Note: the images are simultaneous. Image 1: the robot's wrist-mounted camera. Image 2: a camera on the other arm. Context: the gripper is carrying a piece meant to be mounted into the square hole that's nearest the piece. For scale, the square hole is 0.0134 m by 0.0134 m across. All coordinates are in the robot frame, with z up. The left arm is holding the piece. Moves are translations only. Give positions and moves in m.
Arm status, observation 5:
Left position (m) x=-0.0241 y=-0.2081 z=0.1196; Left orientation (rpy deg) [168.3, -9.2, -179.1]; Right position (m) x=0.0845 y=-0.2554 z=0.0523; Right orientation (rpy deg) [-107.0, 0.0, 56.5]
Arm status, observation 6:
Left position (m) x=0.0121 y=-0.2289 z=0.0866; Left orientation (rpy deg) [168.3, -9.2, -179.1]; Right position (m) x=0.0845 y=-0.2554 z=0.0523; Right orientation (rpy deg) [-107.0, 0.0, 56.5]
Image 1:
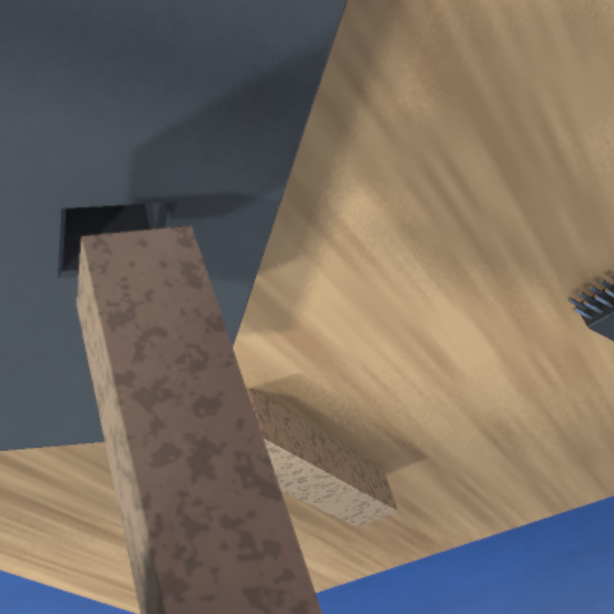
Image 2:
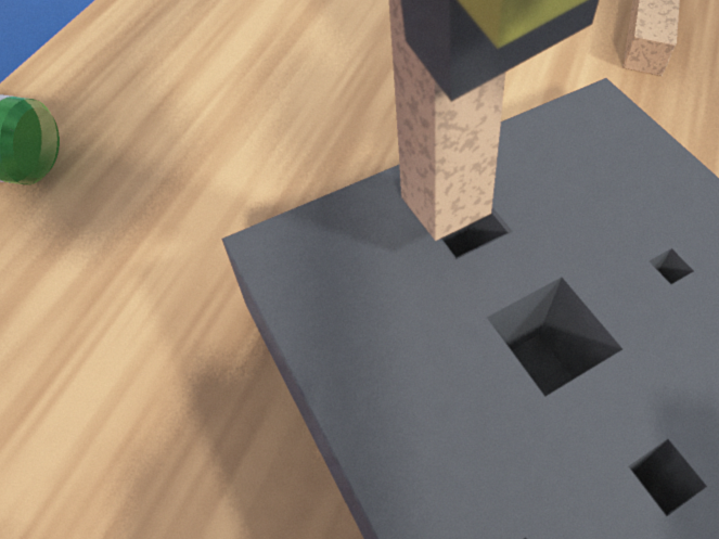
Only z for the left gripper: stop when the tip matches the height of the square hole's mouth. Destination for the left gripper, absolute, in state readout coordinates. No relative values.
x=0.0121 y=-0.2289 z=0.0788
